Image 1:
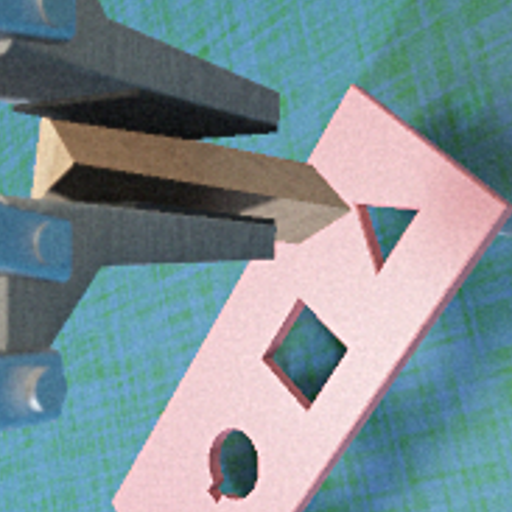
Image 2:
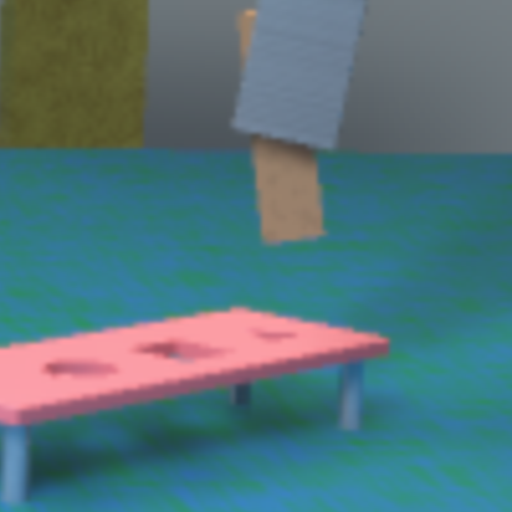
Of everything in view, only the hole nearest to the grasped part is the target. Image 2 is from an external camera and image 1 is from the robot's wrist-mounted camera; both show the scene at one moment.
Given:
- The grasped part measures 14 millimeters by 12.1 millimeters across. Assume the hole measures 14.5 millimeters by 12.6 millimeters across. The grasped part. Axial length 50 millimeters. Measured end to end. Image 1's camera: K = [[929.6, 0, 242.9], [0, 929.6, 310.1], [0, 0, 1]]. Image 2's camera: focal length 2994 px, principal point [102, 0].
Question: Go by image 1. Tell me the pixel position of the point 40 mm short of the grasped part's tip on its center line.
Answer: [111, 170]

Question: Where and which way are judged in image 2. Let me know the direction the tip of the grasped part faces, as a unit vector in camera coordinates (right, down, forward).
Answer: [0.11, 0.99, 0.03]

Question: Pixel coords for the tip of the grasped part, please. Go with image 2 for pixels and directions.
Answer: [287, 238]

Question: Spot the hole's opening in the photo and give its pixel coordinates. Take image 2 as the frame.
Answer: [274, 334]

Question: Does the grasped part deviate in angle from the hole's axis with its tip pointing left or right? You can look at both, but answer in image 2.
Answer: Right

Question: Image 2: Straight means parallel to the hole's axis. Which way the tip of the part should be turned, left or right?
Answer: It should be turned to the left.

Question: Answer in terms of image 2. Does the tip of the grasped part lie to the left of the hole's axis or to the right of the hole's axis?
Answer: Right

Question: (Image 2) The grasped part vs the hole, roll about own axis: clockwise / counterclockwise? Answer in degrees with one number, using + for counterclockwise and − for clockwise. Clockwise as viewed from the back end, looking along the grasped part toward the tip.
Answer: -32

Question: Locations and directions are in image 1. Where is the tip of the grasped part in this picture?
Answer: [320, 206]

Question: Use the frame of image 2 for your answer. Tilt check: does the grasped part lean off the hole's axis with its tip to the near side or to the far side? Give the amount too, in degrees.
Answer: Near side, 2 deg

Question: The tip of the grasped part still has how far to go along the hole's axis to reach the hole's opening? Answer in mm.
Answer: 20.7 mm

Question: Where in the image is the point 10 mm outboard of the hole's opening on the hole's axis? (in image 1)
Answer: [350, 223]

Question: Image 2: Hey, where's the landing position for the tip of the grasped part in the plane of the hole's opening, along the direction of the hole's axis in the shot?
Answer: [283, 333]

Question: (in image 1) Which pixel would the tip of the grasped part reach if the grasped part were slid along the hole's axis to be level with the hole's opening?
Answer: [391, 218]

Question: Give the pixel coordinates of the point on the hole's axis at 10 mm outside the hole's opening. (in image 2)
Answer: [276, 288]

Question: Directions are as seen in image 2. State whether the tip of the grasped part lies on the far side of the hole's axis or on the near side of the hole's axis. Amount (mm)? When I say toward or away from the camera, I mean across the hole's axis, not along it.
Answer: Far side, 1.8 mm

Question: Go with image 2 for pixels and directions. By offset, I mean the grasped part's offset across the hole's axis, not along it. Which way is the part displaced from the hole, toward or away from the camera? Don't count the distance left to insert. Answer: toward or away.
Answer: away

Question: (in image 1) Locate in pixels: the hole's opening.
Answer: [383, 228]

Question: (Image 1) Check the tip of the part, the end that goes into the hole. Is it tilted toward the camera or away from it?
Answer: Toward the camera

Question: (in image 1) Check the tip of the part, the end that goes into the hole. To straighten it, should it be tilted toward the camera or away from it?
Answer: Away from it

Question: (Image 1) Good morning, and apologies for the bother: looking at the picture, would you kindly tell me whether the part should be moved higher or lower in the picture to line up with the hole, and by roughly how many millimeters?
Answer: Lower, by 2.1 mm
